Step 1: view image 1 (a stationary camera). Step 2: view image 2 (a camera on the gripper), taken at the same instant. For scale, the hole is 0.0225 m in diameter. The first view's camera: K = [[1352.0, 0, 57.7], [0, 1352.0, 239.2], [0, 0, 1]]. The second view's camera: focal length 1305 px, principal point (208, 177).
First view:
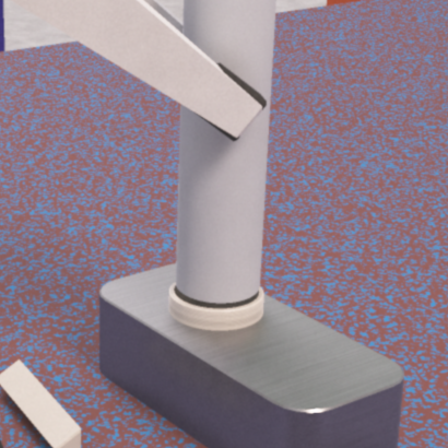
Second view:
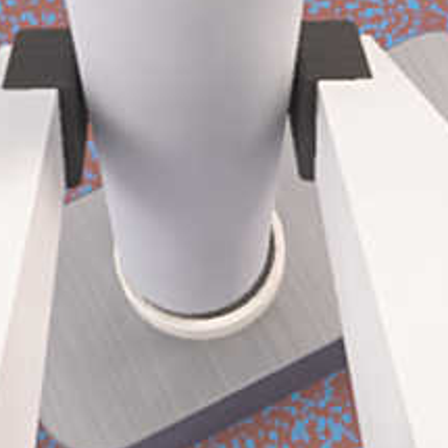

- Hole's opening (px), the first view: (216, 290)
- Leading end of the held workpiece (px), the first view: (217, 283)
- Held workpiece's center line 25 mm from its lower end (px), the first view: (221, 196)
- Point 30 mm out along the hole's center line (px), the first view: (220, 184)
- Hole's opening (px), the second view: (199, 246)
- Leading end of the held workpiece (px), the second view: (192, 240)
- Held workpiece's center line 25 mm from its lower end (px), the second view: (190, 178)
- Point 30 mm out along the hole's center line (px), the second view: (186, 171)
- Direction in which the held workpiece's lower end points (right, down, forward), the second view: [0.00, 0.37, 0.93]
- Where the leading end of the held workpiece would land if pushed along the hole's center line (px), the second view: (193, 243)
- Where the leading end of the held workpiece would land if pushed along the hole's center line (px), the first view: (217, 289)
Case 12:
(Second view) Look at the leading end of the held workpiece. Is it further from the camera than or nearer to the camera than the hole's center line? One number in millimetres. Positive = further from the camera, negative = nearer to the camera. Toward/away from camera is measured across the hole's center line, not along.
0.6
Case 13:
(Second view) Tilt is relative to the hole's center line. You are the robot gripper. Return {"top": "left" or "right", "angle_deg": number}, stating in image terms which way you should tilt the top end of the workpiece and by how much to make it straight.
{"top": "left", "angle_deg": 3}
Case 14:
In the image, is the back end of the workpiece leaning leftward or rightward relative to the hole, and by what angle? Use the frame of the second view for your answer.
Rightward, 3°
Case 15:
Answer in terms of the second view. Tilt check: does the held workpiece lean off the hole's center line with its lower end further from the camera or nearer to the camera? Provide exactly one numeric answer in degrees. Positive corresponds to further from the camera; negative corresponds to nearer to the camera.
1
